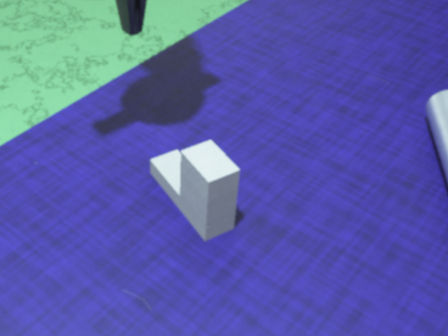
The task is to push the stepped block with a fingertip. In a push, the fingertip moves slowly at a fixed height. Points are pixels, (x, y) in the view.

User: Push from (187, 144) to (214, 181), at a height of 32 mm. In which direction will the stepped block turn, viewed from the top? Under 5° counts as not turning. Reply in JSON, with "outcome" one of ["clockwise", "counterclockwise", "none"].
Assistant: {"outcome": "clockwise"}
